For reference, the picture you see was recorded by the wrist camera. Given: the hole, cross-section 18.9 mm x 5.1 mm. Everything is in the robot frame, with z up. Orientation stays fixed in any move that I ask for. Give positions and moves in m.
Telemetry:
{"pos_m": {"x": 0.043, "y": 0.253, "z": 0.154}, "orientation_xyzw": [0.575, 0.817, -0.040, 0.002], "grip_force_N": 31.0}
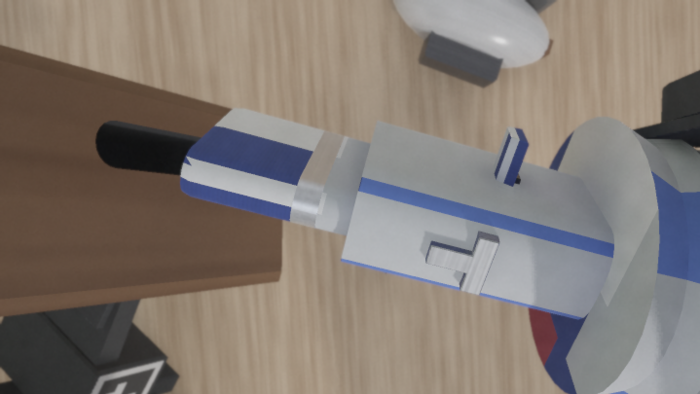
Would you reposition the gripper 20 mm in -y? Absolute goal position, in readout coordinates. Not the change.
{"x": 0.043, "y": 0.233, "z": 0.154}

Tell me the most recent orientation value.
[0.575, 0.817, -0.040, 0.002]
